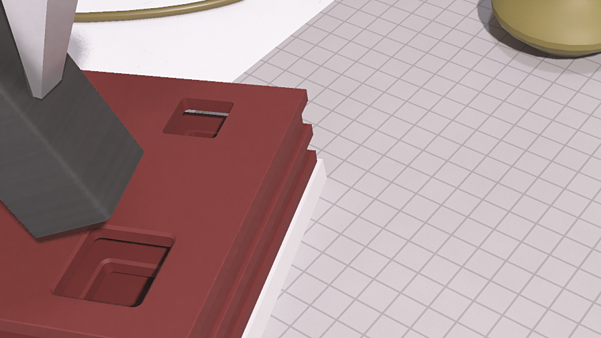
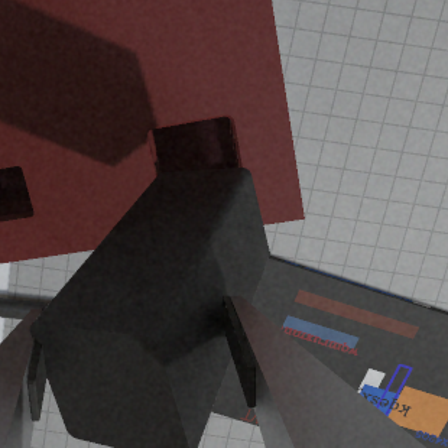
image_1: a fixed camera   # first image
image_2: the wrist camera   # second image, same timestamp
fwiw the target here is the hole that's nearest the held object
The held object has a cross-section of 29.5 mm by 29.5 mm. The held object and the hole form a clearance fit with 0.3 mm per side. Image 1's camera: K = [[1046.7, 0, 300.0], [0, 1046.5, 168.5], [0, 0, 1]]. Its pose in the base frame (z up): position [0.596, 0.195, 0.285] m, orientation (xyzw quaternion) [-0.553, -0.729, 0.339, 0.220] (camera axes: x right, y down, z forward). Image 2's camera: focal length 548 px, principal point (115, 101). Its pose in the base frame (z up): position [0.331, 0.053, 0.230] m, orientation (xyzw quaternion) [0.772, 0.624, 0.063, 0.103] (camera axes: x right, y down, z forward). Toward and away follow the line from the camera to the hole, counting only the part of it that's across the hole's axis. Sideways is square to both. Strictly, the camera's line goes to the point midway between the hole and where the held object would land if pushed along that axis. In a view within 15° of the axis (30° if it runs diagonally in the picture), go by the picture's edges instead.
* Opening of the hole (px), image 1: (114, 263)

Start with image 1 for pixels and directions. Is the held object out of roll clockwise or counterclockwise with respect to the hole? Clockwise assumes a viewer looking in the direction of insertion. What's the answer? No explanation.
Counterclockwise

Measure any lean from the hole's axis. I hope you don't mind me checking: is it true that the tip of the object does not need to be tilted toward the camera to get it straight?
Yes

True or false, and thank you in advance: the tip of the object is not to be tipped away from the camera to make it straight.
False
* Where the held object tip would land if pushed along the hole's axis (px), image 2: (205, 171)

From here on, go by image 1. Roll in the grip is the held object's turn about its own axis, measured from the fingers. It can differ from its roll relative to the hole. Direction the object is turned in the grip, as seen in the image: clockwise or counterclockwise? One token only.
counterclockwise
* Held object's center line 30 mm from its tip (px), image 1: (26, 118)

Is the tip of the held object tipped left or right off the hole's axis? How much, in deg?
Right, 18.4 deg

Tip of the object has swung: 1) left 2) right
2
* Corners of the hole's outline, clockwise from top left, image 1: (92, 224), (175, 235), (138, 306), (50, 292)
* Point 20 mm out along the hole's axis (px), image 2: (197, 185)
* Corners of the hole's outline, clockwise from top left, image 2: (145, 131), (230, 116), (244, 194), (162, 207)
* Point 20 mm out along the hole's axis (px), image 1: (98, 218)

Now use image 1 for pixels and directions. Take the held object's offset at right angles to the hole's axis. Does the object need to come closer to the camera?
No.

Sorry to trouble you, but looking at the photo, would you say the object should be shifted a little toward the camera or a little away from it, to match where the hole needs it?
away
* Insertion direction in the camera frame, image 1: [0.12, 0.75, 0.65]
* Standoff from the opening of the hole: 34 mm
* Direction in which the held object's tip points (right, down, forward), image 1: [0.48, 0.71, 0.52]
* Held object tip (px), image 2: (212, 214)
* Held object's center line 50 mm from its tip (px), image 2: (145, 328)
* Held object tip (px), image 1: (89, 193)
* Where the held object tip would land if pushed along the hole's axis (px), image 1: (117, 273)
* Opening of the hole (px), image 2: (195, 163)
